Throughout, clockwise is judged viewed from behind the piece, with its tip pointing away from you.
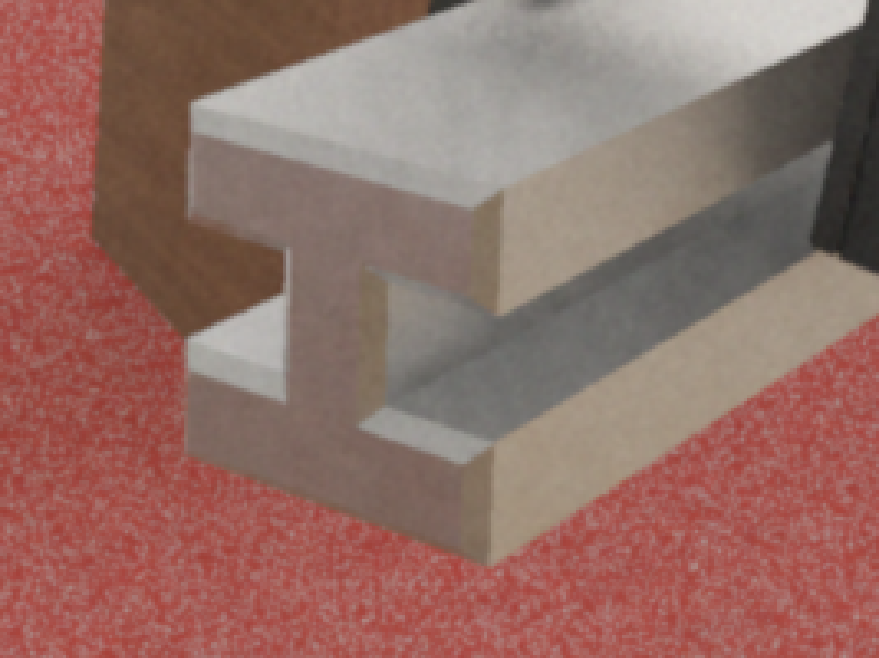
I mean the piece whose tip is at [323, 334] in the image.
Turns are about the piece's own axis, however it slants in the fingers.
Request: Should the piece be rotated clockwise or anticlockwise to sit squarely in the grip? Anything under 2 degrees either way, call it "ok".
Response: Anticlockwise
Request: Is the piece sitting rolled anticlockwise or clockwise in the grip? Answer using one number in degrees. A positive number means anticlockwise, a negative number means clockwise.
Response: -6
